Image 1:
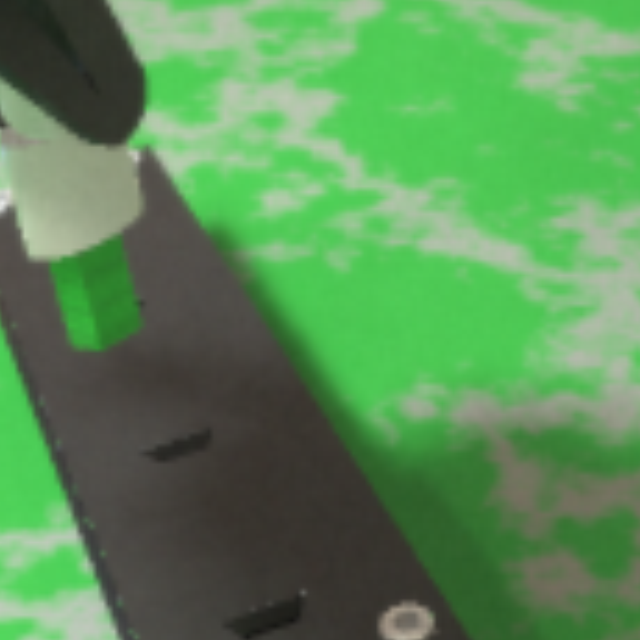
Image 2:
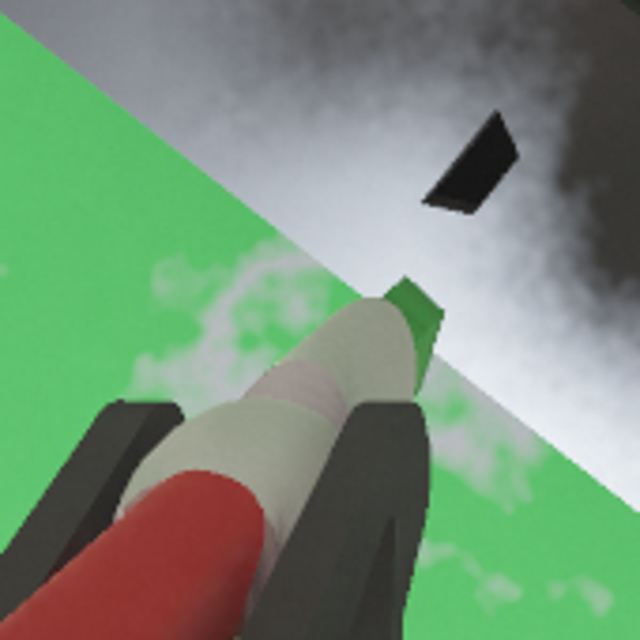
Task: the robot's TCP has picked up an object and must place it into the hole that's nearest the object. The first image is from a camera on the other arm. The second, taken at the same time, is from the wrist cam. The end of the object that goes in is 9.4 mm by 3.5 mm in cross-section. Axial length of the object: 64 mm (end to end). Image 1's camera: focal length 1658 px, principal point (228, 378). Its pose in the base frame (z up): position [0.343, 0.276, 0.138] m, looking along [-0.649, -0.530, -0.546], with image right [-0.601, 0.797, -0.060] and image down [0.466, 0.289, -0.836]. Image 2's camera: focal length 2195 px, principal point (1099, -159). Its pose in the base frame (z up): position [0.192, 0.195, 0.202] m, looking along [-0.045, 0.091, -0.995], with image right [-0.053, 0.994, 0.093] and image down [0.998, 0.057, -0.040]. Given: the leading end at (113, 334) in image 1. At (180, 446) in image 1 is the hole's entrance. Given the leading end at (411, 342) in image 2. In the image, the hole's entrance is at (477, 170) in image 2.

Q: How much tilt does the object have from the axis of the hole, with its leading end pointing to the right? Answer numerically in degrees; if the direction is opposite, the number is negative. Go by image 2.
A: -1.0
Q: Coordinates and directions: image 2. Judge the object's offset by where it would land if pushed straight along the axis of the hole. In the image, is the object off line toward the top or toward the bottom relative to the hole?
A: Toward the bottom
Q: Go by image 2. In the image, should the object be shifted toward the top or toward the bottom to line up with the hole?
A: Toward the top
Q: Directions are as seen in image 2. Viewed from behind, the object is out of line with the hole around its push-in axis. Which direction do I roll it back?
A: Clockwise
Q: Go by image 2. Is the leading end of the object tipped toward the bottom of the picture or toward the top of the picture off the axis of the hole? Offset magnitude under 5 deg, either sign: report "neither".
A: neither
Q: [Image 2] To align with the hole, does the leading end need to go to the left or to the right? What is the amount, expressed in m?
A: Left, 0.001 m
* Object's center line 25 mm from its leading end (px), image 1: (64, 144)
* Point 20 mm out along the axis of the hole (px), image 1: (147, 317)
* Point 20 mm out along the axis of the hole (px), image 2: (402, 229)
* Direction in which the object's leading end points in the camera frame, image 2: [-0.03, -0.06, 1.00]
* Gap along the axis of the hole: 0.023 m
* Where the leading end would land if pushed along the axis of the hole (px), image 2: (495, 261)
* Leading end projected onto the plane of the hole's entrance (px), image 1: (155, 485)
